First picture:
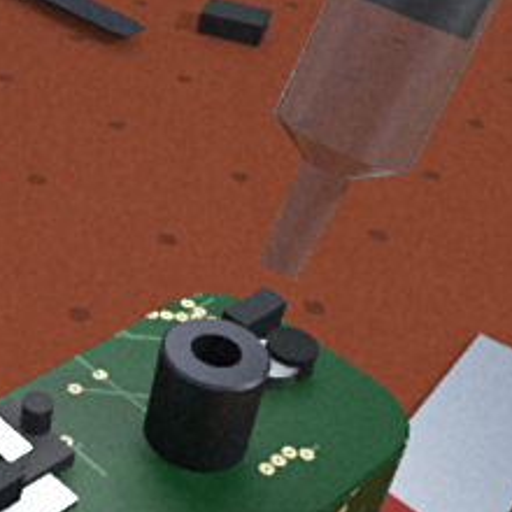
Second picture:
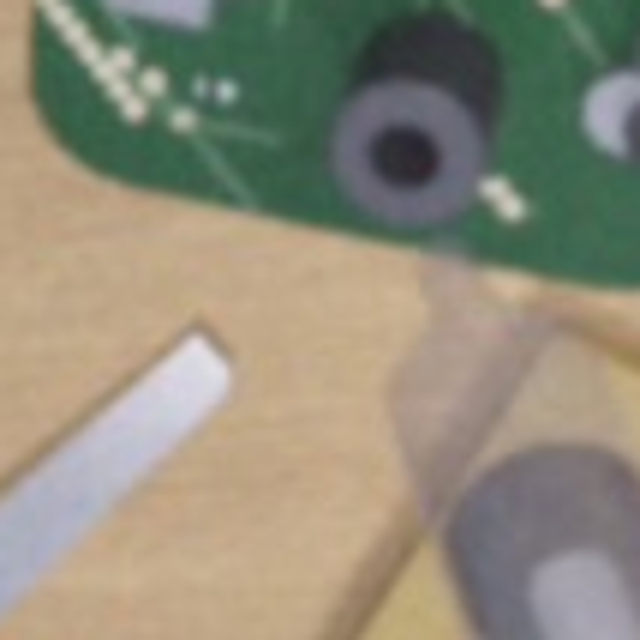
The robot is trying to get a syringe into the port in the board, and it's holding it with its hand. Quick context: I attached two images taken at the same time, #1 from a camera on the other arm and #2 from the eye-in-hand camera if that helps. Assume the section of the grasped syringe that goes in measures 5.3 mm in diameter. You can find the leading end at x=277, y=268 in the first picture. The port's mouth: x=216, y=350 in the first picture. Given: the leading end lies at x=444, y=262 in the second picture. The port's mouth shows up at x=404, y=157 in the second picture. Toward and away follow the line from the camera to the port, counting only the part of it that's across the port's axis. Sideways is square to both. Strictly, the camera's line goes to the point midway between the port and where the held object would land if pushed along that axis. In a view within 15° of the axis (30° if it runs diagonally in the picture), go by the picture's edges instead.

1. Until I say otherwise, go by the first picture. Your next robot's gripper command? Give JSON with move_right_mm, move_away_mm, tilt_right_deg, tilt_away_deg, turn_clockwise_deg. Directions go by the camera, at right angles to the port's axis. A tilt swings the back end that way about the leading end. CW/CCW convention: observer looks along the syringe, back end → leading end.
{"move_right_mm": -3.9, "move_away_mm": -3.3, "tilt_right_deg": -11, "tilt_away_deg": -19, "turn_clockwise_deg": 0}
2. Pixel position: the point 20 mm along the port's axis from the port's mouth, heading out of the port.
x=255, y=196
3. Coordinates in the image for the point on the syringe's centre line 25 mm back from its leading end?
x=388, y=44
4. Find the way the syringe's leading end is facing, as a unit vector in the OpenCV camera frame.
[-0.35, 0.87, 0.34]
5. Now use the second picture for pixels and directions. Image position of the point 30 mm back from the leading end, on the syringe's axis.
x=555, y=543
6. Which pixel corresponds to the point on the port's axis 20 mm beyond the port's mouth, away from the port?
x=353, y=302
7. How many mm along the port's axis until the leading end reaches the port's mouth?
10.1 mm
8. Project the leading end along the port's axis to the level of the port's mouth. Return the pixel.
x=464, y=191
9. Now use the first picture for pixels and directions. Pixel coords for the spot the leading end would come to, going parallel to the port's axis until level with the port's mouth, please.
x=257, y=341
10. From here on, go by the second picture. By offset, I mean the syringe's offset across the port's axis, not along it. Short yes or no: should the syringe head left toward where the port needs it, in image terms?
Yes
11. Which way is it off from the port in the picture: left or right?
Right
